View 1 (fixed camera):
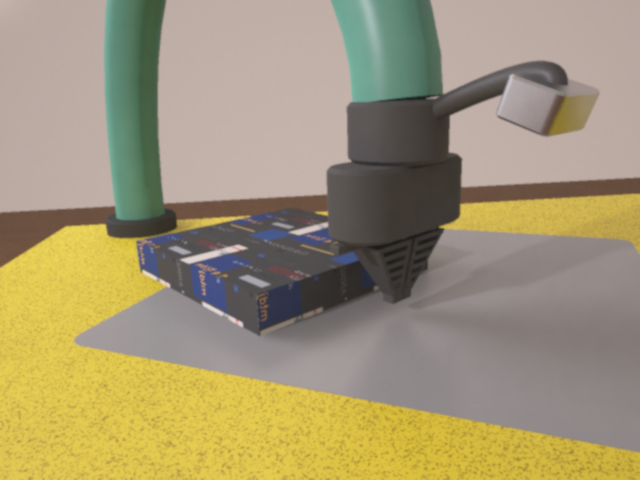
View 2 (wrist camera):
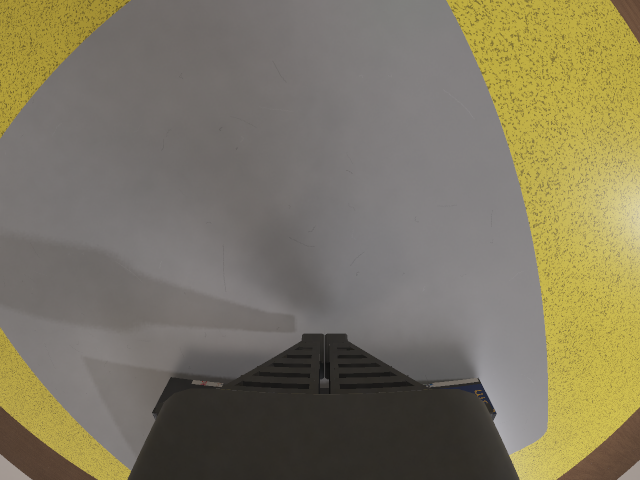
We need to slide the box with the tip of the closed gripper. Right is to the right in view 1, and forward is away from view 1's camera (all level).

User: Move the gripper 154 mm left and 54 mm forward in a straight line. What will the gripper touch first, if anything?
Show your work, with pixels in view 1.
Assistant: Path of the gripper's tip: (397, 298) to (211, 281)
Height above the table: 12 mm to 12 mm
After 42 mm, a finger hits the box at (344, 264).
Answer: The box
